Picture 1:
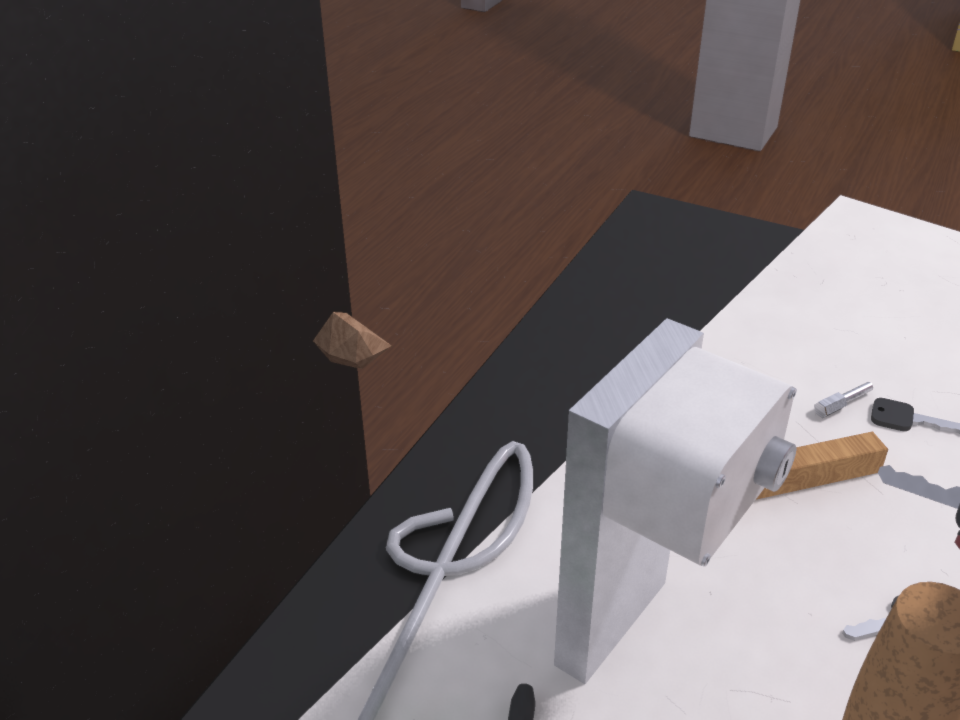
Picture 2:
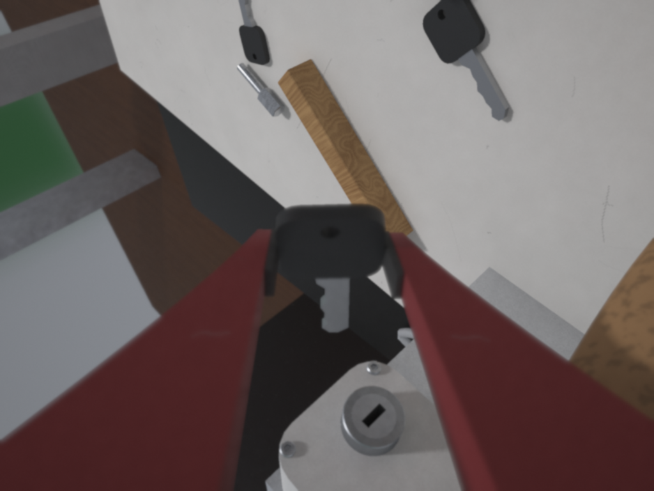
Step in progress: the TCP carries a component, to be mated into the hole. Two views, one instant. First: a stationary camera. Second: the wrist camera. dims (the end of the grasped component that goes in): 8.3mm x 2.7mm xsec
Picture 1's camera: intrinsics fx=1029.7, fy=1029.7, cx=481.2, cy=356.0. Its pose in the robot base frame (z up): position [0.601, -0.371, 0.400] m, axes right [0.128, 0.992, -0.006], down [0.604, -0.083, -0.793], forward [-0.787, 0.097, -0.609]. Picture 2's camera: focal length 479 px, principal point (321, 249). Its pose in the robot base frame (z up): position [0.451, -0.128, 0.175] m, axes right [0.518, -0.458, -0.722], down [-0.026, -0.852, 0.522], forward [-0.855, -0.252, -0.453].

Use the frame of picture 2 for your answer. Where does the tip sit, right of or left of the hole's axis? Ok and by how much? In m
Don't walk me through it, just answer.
Left, 0.0175 m
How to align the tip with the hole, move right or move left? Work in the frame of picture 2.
Right
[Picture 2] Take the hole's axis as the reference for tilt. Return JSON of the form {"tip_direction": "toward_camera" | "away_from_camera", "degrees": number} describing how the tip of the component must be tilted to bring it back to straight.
{"tip_direction": "toward_camera", "degrees": 5}
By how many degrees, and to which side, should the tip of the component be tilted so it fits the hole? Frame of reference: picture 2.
3° to the left
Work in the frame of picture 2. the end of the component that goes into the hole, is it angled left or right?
right
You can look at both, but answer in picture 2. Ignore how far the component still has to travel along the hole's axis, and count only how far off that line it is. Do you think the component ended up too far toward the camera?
No
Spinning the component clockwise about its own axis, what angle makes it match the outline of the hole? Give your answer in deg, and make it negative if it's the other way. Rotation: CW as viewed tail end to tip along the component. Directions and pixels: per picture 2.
-44
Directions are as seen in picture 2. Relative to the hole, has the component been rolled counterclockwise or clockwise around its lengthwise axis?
Clockwise
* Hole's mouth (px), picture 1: (785, 468)
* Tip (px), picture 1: (879, 470)
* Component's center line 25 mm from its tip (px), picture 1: (946, 493)
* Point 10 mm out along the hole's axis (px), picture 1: (809, 479)
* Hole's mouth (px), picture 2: (374, 415)
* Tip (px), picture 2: (333, 327)
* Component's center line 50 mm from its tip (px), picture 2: (330, 221)
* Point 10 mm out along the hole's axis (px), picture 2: (378, 403)
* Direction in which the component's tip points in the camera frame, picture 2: [0.04, 0.57, 0.82]
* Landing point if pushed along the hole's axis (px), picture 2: (328, 371)
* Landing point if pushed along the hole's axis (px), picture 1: (806, 439)
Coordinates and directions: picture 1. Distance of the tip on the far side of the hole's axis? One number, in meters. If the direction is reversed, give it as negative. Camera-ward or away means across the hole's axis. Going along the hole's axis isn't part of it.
0.0151
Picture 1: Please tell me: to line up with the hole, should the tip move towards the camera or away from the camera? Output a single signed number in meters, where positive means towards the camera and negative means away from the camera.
0.0151
